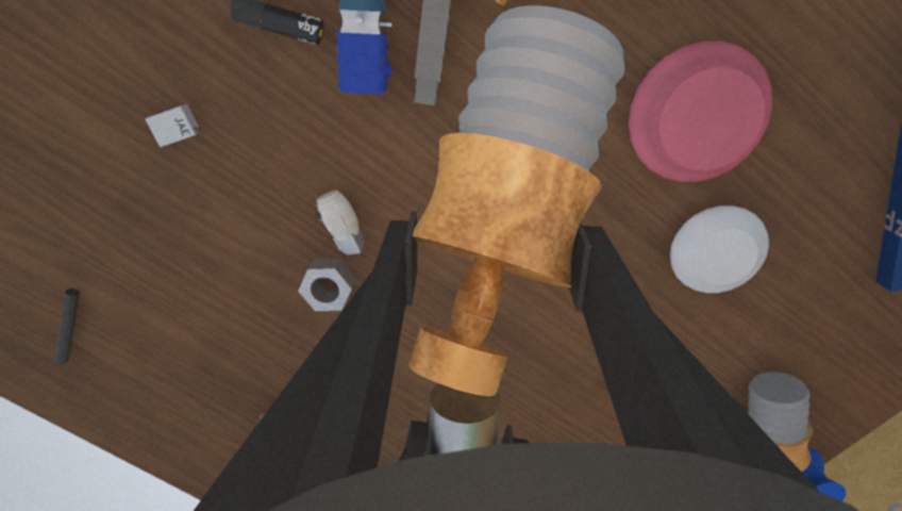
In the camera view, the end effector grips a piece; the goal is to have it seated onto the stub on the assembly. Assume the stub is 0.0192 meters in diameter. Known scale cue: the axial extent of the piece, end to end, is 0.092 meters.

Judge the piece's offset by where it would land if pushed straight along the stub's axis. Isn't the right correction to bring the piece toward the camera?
No
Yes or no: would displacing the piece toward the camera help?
No
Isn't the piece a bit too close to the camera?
Yes
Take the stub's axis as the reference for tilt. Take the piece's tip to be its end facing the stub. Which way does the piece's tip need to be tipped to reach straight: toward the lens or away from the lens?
Away from the lens, by 30°.
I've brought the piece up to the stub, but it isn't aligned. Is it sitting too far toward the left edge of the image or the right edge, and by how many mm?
The left edge, 4 mm
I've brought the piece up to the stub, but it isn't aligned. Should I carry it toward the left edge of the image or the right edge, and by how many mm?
The right edge, 4 mm
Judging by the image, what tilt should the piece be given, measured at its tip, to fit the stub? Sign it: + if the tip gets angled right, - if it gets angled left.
15°
